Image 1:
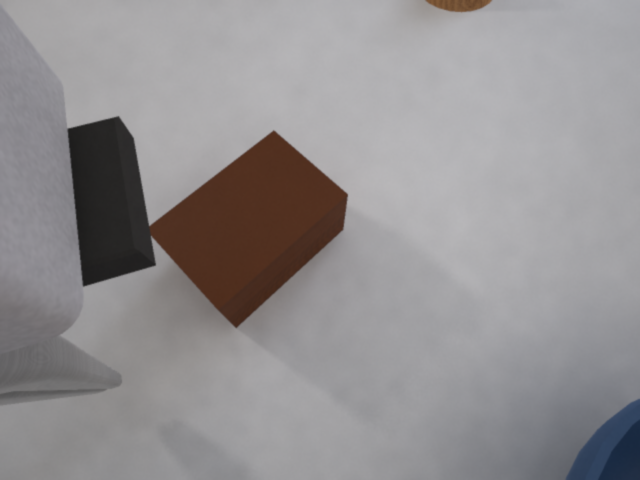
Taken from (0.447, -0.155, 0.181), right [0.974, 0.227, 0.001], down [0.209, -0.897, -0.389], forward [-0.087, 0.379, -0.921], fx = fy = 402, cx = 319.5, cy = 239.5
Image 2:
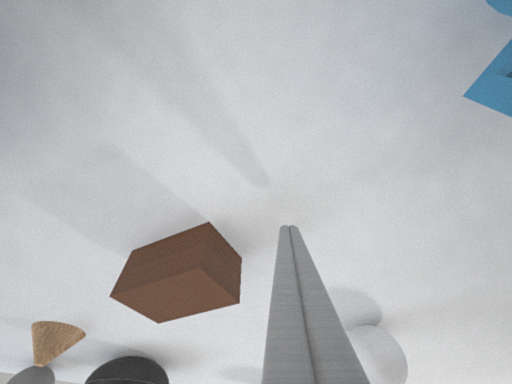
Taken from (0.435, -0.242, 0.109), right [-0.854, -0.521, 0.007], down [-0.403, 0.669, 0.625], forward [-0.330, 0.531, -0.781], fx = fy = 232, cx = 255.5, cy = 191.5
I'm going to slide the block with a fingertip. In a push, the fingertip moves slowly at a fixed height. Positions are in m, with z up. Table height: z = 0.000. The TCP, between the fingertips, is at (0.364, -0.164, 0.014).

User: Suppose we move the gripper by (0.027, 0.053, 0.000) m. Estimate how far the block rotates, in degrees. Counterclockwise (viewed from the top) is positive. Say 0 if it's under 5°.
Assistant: 0

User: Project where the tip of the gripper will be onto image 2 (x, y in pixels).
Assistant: (210, 259)

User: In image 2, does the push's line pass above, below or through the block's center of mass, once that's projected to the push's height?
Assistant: Through it
